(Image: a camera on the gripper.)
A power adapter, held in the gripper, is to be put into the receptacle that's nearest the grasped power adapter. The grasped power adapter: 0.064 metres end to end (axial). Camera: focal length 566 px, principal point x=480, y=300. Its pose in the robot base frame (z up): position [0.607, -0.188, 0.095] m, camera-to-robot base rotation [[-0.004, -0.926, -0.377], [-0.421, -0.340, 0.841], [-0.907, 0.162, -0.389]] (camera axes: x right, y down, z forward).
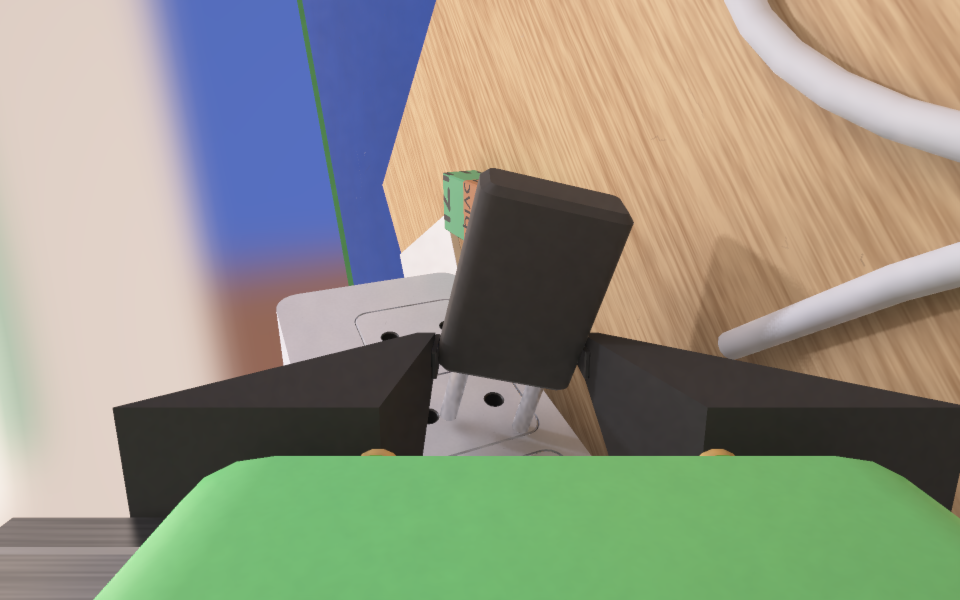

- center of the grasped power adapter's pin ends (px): x=484, y=422
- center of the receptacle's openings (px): x=462, y=407
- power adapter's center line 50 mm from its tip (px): x=538, y=250
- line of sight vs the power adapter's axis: 49.2 degrees
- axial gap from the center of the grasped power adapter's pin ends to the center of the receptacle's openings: 1.7 mm
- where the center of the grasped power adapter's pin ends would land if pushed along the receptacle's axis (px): x=483, y=427
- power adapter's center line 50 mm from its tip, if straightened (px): x=508, y=254
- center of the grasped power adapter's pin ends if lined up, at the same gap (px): x=462, y=403

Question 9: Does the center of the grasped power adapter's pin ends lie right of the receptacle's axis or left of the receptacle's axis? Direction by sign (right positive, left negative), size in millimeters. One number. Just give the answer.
6.2

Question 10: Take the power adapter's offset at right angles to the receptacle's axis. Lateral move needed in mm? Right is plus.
-6.2 mm

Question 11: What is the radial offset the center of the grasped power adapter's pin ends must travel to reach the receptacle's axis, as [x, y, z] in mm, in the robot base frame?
[2.0, 7.9, 2.5]

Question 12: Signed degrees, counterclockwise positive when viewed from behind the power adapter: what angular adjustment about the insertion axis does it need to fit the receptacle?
+24.2

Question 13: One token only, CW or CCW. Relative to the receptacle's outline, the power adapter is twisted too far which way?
CW

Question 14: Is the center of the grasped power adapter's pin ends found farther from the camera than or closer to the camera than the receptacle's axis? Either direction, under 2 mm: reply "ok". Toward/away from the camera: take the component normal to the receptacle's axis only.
closer

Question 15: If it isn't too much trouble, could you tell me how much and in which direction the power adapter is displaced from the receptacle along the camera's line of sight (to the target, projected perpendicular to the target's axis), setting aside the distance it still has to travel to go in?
5.9 mm toward the camera

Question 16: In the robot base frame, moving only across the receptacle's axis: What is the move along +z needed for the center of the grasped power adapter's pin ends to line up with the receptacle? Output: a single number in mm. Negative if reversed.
2.5

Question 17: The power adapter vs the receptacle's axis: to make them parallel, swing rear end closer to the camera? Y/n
yes

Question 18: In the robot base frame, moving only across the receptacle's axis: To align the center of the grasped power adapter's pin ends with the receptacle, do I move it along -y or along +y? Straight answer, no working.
+y

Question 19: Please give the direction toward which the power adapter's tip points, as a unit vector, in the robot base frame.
[-0.96, 0.22, 0.16]

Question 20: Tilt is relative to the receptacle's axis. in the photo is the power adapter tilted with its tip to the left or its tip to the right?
left

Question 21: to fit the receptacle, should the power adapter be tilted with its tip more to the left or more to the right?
right

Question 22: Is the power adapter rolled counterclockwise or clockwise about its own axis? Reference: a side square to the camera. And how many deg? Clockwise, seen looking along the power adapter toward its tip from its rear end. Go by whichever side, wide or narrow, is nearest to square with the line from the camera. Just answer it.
counterclockwise, 13.4 degrees

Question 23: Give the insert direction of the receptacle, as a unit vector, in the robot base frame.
[-0.97, 0.24, 0.00]
